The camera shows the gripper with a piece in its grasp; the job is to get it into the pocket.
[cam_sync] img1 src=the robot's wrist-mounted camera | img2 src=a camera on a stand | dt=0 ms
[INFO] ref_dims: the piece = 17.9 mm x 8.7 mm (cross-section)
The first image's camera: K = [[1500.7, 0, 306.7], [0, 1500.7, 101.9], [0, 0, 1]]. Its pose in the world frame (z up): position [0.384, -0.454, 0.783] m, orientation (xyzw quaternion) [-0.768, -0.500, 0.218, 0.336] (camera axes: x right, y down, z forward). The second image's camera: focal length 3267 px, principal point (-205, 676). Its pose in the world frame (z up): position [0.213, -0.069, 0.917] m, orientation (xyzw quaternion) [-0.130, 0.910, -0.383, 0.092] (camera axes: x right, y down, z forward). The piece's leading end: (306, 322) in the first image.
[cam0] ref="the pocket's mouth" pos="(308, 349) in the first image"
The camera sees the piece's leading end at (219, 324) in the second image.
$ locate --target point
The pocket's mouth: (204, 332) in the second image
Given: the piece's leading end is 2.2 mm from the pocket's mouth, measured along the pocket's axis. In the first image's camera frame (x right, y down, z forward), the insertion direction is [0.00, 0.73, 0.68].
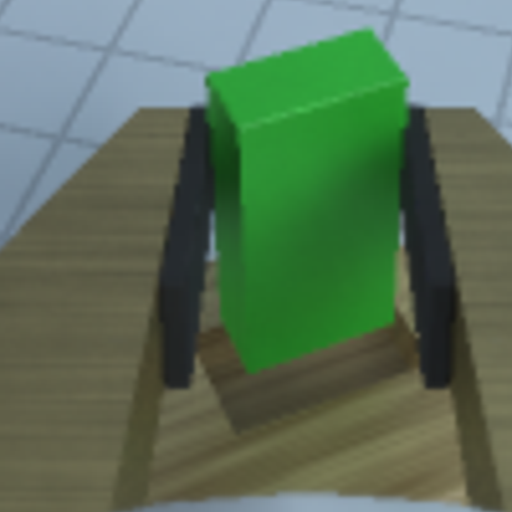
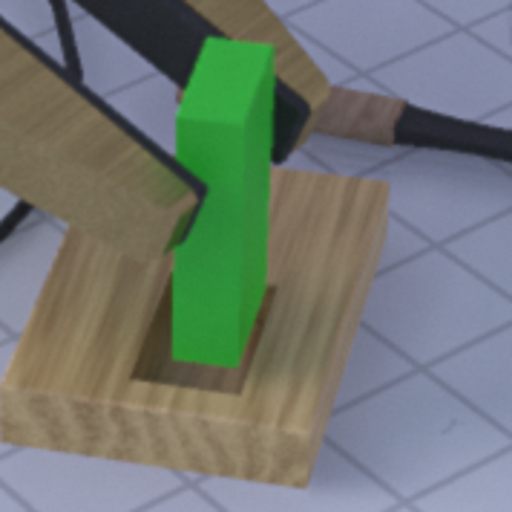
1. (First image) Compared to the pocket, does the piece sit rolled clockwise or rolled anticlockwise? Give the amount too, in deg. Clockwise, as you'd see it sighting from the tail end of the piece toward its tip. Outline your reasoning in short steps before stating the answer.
Across its tip, its midline runs from (234, 347) to (376, 297)
Matched to the pocket, that would run from (234, 347) to (376, 297)
So it's rolled about 0°
Answer: 0°

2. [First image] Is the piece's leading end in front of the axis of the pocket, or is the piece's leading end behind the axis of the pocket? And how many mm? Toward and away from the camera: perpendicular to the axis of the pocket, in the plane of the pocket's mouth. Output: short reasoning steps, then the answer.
The first image: tip at (306, 322), pocket at (308, 349)
The second image: tip at (219, 324), pocket at (204, 332)
Let g be the gap along the axis, d the offset away from the first image's camera, and s the offset to the right in the first image
s ≈ -0.2 mm
In the first image it looks 3.1 mm out along the axis: 0.61 g + 0.79 d = 3.1
In the second image it looks 1.1 mm out along the axis: 0.79 g - 0.36 d - 0.5 s = 1.1
Solving: g = 2.3 mm, d = 2.2 mm
Answer: 2.2 mm behind

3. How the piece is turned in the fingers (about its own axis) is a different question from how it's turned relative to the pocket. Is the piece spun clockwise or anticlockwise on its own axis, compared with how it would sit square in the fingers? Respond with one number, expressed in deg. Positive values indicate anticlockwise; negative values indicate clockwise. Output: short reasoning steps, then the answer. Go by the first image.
Across its tip, its midline runs from (234, 347) to (376, 297)
Square in the fingers, that would run from (229, 322) to (384, 322)
So it's rolled about 24° anticlockwise
Answer: +24

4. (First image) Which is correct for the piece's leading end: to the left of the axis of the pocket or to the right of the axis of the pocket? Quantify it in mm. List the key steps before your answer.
Tip at (306, 322), pocket at (308, 349)
Gap along the axis ≈ 2.2 mm
Pushed straight in, it lands at (306, 334)
Its miss has a component of 1.9 px to the left
Scale that way ≈ 8.66 px/mm
Offset = 1.9 / 8.66 = 0.2 mm
Answer: 0.2 mm left
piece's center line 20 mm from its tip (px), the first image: (306, 202)
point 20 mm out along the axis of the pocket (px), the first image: (309, 232)
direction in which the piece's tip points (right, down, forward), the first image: [0.00, 0.73, 0.68]
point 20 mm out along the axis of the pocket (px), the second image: (207, 208)
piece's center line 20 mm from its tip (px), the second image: (222, 199)
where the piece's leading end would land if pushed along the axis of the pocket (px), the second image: (219, 337)
